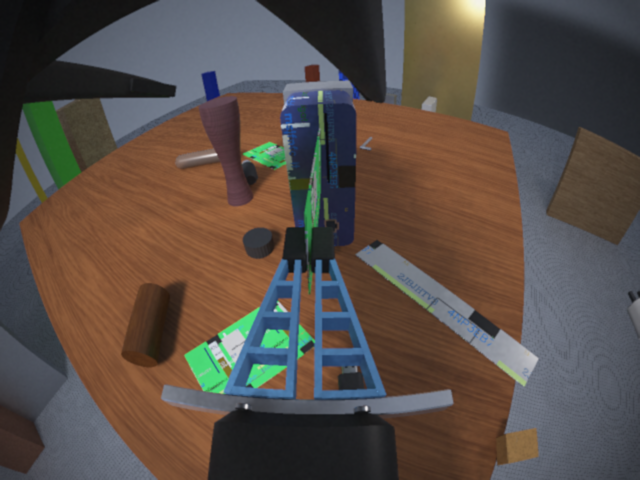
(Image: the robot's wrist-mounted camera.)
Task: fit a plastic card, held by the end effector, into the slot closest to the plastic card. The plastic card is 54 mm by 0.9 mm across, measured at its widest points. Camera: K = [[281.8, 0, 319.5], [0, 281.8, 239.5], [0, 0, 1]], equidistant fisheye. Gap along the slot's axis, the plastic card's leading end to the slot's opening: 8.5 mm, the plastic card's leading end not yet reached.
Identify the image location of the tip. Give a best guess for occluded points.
(319, 164)
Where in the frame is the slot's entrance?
(327, 150)
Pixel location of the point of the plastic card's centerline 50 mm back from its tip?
(313, 210)
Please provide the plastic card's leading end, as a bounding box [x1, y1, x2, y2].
[319, 130, 320, 195]
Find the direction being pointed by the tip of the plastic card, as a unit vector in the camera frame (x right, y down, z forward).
[0.06, -0.70, 0.71]
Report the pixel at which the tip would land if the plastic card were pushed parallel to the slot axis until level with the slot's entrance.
(319, 159)
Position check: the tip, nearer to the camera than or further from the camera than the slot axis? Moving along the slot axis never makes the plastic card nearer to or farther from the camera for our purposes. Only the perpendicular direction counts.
Further
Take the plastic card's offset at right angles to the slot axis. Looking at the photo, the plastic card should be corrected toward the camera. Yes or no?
Yes
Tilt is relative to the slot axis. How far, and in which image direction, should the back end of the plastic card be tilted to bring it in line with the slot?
4° to the right
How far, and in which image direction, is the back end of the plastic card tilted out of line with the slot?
4° to the left
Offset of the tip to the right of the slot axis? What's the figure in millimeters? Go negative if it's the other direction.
-5.4
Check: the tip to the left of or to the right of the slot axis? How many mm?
Left, 5.4 mm
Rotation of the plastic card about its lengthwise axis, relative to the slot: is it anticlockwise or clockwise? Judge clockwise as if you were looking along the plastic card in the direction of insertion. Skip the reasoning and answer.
Clockwise
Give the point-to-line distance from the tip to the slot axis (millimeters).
8.7 mm
